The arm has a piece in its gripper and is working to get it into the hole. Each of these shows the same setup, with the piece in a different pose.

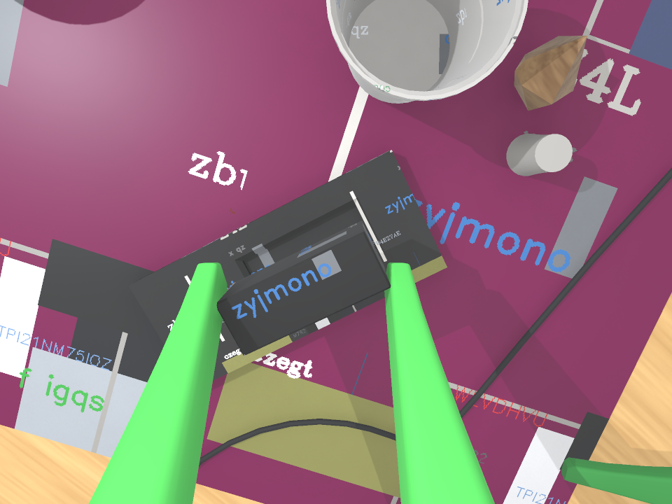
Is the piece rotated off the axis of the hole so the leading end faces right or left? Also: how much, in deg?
1 deg right
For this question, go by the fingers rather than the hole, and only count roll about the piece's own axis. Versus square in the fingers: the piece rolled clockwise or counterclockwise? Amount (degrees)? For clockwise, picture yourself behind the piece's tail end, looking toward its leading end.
26 deg counterclockwise
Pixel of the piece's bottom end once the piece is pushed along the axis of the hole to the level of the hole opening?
(312, 261)
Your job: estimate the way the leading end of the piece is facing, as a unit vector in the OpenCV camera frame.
[0.03, -0.20, 0.98]

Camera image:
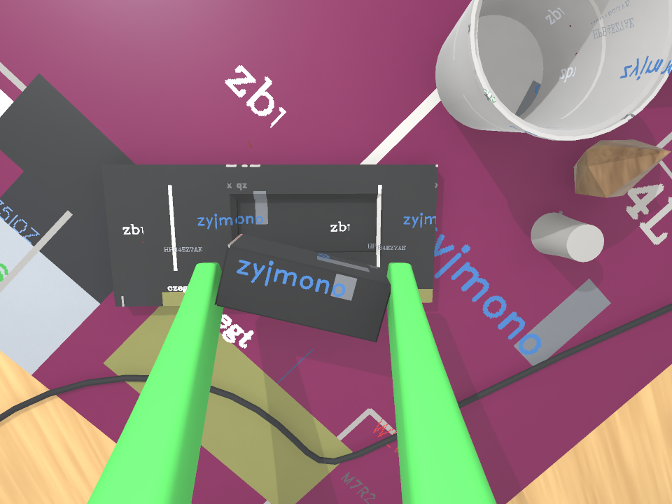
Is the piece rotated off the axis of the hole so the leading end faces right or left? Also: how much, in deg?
0 deg
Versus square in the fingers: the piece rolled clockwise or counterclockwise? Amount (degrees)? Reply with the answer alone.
14 deg clockwise
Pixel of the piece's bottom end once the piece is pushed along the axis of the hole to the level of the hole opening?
(306, 269)
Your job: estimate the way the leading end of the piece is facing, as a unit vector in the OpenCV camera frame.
[-0.04, -0.18, 0.98]

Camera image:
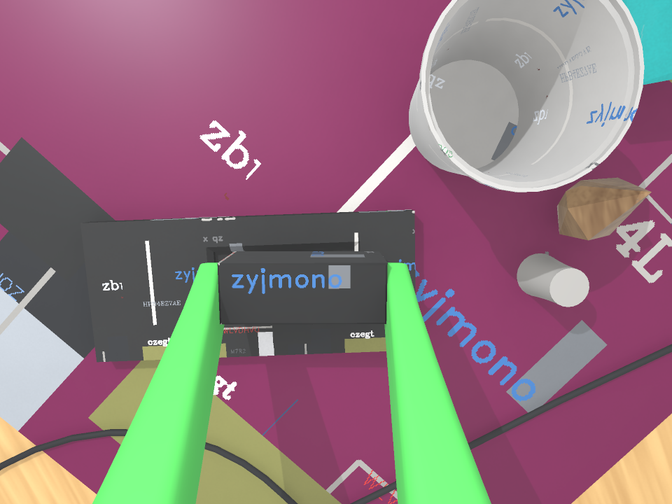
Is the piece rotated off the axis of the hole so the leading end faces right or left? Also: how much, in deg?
0 deg
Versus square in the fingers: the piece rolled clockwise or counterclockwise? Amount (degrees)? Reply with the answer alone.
0 deg
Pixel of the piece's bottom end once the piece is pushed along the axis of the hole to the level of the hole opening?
(307, 274)
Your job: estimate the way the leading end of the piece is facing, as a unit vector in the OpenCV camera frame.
[-0.01, -0.15, 0.99]

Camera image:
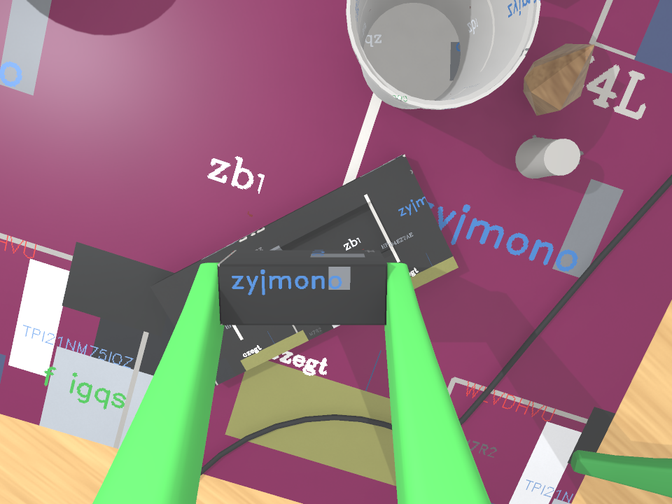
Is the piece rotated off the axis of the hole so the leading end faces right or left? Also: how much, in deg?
1 deg left
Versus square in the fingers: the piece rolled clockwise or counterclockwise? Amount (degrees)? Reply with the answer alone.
0 deg
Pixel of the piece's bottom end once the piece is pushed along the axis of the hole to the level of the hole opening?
(312, 259)
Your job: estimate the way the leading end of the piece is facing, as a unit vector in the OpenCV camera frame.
[0.00, -0.19, 0.98]

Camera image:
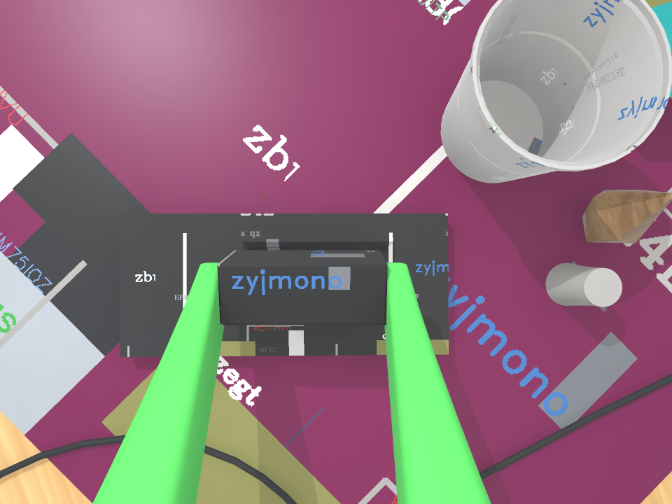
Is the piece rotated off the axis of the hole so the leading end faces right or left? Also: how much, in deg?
1 deg right
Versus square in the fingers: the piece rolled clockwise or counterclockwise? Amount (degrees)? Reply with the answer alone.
0 deg
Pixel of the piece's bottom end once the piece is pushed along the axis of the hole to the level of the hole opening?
(307, 275)
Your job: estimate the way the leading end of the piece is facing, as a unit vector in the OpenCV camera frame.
[0.00, -0.19, 0.98]

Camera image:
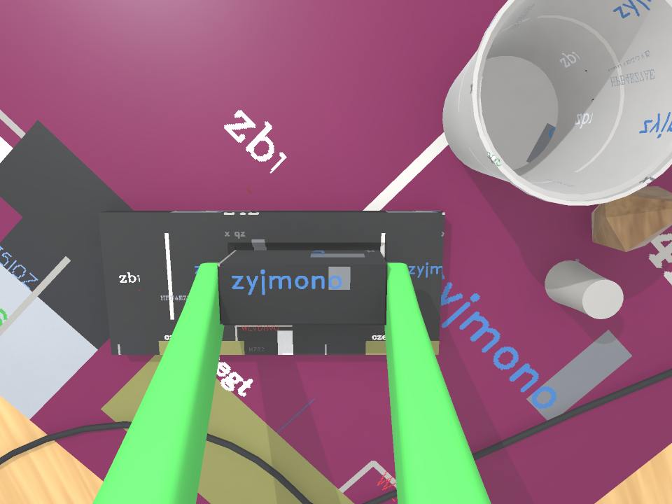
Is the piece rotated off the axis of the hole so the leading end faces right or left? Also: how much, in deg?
0 deg
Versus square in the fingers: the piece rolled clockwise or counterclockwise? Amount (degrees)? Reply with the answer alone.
0 deg
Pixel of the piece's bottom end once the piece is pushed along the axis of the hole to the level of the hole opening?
(307, 275)
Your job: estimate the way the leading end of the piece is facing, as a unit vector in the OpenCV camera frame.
[0.00, -0.19, 0.98]

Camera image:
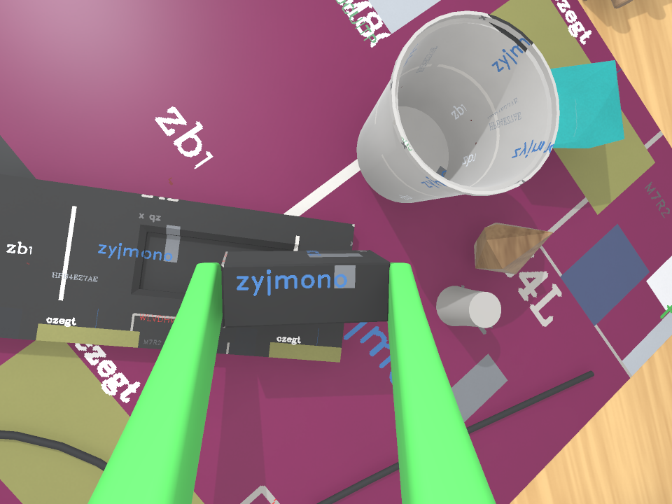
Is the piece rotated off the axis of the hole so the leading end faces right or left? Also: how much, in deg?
3 deg right
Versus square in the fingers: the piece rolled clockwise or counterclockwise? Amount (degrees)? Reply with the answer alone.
1 deg clockwise
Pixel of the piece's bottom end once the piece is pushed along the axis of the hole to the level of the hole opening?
(296, 276)
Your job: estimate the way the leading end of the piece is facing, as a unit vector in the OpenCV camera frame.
[-0.17, -0.17, 0.97]
